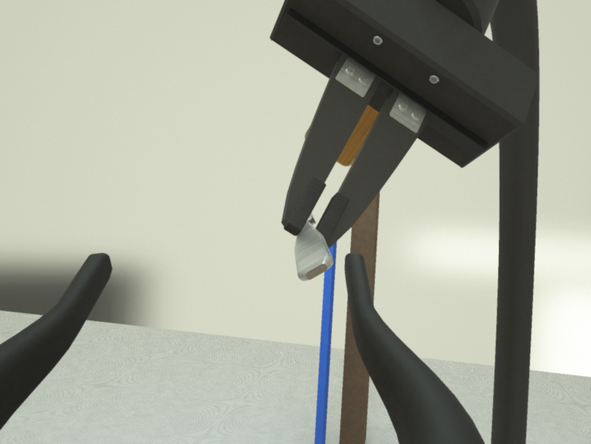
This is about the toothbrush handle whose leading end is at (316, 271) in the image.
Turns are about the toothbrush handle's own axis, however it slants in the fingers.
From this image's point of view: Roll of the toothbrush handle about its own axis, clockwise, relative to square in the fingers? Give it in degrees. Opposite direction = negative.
27

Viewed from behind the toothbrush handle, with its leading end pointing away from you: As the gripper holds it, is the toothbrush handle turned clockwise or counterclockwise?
Counterclockwise

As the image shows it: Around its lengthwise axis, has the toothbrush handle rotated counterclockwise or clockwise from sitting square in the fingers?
Clockwise

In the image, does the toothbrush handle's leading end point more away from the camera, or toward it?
Toward

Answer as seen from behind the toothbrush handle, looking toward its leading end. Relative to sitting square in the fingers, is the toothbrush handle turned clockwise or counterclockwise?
Counterclockwise
